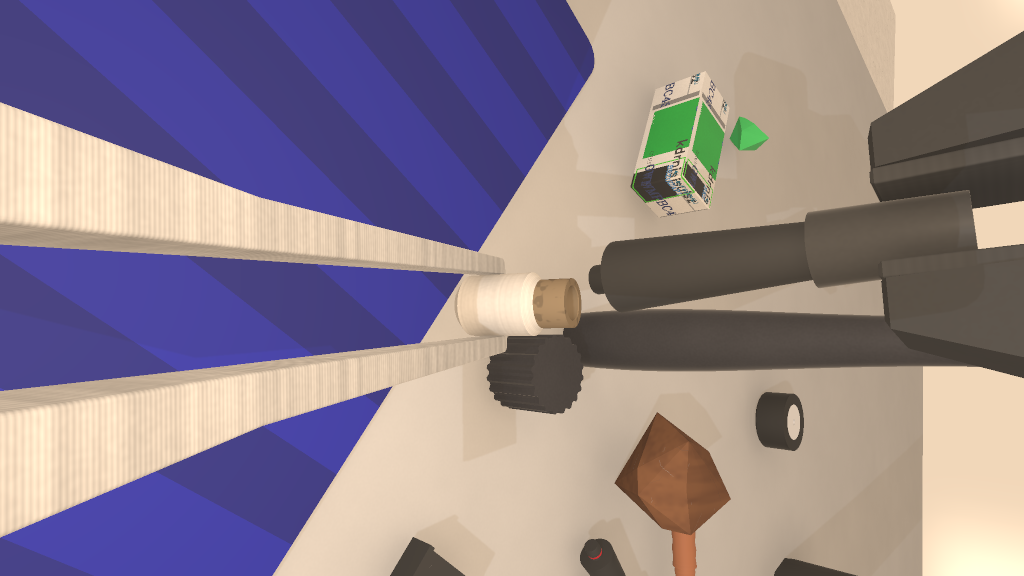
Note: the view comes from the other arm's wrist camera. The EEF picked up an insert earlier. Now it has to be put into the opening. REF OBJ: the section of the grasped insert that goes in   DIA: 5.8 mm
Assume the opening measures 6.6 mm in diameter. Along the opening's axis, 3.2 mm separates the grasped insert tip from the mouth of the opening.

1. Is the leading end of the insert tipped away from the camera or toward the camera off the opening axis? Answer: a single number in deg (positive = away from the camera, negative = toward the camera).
14
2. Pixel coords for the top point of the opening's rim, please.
[572, 285]
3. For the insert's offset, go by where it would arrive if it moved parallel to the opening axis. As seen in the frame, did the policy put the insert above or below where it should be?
Above
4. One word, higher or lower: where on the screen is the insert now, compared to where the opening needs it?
higher
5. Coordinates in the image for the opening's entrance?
[573, 303]
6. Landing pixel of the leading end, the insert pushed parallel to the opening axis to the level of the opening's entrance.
[580, 280]
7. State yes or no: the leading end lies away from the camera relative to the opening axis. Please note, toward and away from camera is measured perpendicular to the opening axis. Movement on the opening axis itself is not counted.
Yes
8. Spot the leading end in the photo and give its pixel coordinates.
[596, 279]
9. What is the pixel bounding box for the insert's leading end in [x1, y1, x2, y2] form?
[588, 265, 603, 294]
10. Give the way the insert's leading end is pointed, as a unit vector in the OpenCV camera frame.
[-0.75, 0.11, 0.65]
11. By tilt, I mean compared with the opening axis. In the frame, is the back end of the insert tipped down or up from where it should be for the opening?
up
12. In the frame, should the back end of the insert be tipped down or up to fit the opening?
down
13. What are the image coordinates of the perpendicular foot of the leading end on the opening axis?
[588, 302]
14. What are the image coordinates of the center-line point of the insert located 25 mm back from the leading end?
[722, 262]
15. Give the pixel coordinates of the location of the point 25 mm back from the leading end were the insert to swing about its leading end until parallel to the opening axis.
[731, 274]
